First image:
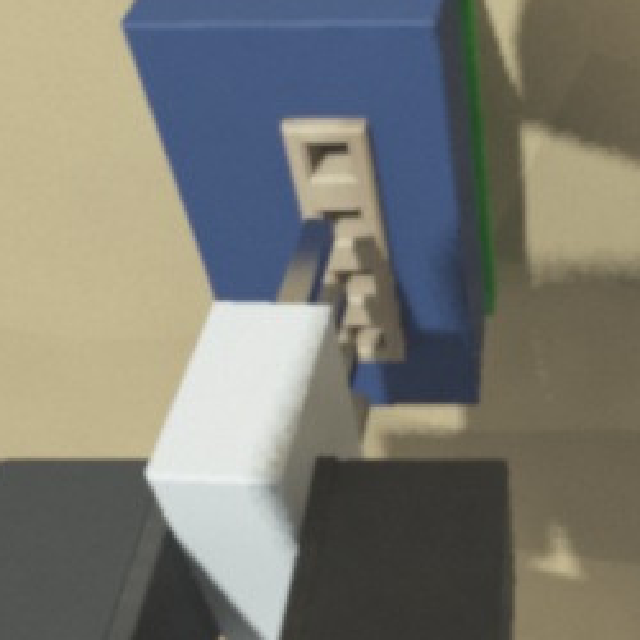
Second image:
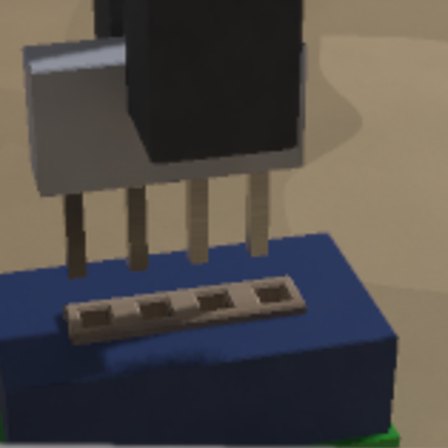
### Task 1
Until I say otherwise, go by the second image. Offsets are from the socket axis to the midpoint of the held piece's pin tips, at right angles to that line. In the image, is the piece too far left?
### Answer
Yes
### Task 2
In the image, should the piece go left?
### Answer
No
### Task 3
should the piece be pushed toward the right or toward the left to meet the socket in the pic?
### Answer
toward the right
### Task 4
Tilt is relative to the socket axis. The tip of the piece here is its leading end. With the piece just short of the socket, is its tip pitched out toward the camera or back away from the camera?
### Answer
Out toward the camera
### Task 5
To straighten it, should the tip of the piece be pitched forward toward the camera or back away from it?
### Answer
The tip should be pitched back away from the camera.
